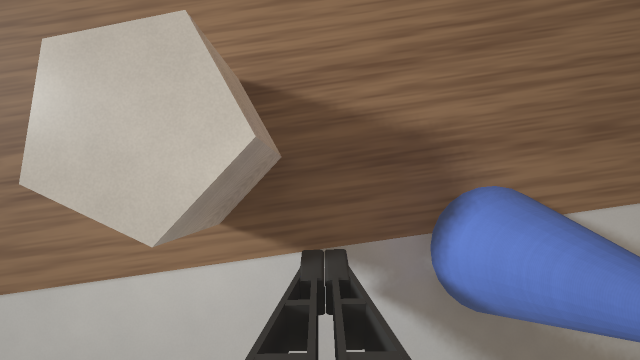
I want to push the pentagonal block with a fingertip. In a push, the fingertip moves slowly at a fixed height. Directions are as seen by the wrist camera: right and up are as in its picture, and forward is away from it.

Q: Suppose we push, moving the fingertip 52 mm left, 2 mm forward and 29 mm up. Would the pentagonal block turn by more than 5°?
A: Yes.

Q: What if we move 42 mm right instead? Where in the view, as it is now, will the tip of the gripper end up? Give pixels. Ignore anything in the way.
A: (430, 265)
